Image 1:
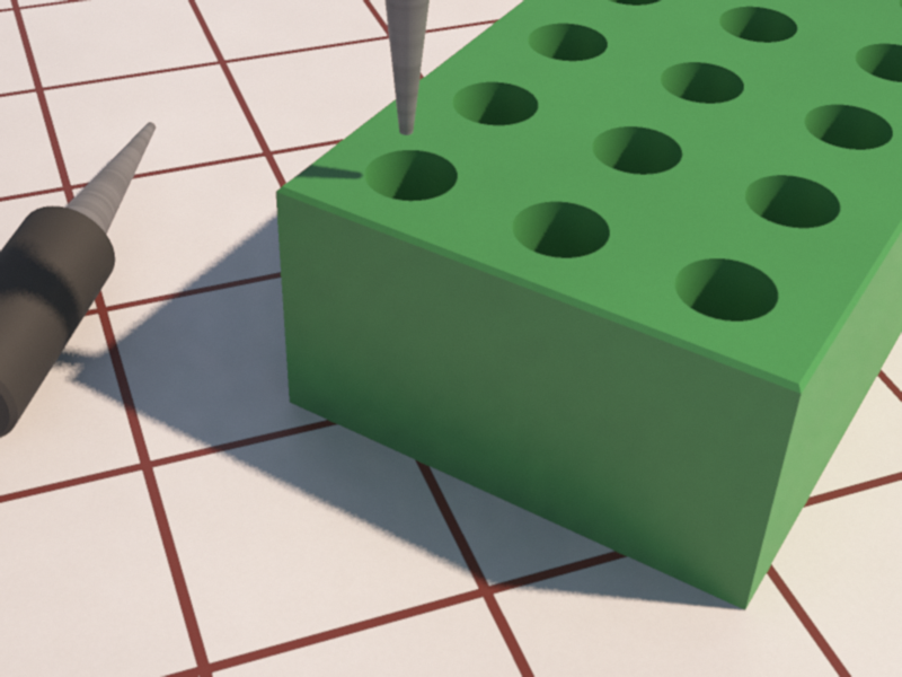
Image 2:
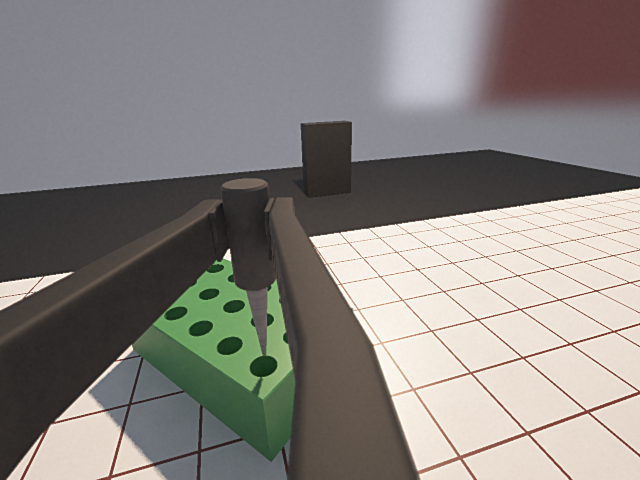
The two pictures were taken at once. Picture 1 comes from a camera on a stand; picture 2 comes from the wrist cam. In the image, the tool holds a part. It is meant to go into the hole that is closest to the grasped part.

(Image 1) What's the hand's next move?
Shift the part 2 mm to the far side. Then push it straight in.
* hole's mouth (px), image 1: [411, 174]
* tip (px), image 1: [406, 131]
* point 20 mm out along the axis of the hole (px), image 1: [412, 63]
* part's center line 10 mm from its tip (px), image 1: [406, 74]
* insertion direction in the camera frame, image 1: [-0.03, 0.77, 0.64]
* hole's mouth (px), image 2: [263, 365]
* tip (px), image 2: [264, 354]
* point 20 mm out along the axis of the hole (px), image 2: [259, 336]
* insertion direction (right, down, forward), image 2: [0.03, 0.91, 0.40]
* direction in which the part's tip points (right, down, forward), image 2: [0.03, 0.91, 0.40]
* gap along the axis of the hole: 9 mm
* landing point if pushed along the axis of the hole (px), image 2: [266, 367]
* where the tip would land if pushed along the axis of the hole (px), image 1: [405, 180]
